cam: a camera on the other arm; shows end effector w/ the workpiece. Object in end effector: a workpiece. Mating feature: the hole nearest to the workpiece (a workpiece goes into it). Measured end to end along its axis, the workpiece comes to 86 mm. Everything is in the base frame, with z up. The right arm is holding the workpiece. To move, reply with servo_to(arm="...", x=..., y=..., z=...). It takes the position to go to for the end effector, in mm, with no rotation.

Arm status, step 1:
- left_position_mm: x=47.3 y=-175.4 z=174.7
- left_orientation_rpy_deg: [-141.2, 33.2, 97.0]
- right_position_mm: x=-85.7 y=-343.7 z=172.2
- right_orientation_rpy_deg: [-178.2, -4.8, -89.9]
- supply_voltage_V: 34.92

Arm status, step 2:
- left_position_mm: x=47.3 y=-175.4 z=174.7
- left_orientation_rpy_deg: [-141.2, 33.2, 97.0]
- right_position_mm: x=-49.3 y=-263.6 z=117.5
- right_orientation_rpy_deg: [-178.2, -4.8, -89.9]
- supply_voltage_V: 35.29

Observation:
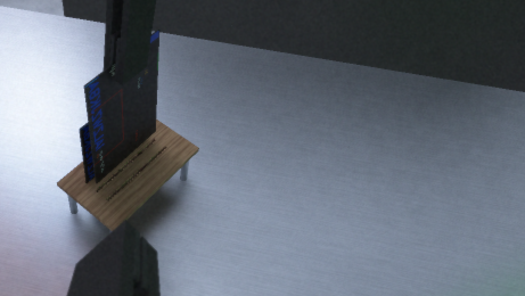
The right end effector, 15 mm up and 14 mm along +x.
servo_to(arm="right", x=-35.3, y=-263.6, z=132.5)
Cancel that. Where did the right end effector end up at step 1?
x=-85.7 y=-343.7 z=172.2
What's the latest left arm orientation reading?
[-141.2, 33.2, 97.0]
